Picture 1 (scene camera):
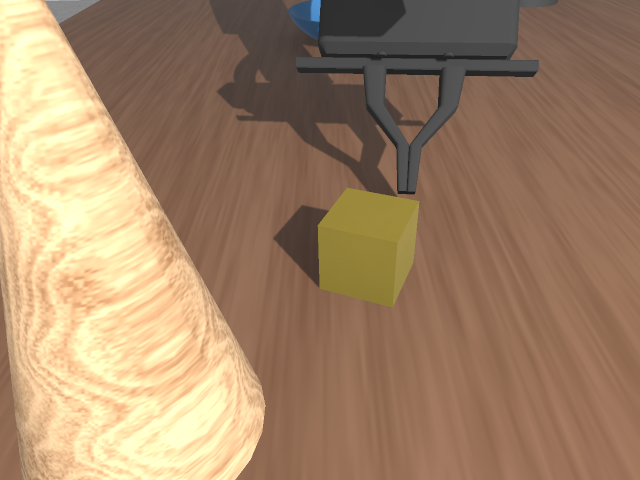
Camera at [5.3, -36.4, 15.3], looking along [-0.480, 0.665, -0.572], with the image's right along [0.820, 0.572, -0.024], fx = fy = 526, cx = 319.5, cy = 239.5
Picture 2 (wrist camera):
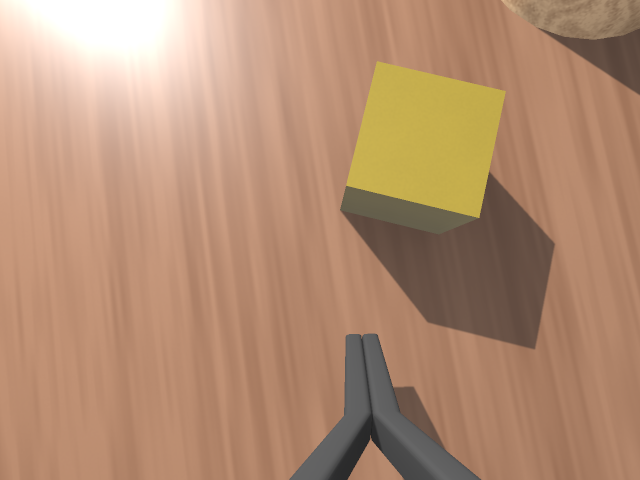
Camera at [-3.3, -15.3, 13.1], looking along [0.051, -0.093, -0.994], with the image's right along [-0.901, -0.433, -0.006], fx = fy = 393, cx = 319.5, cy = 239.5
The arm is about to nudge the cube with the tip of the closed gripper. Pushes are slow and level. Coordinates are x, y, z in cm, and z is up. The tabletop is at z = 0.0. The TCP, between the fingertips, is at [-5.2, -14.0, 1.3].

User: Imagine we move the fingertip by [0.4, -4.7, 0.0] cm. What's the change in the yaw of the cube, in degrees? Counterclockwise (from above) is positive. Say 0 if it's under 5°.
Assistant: 15
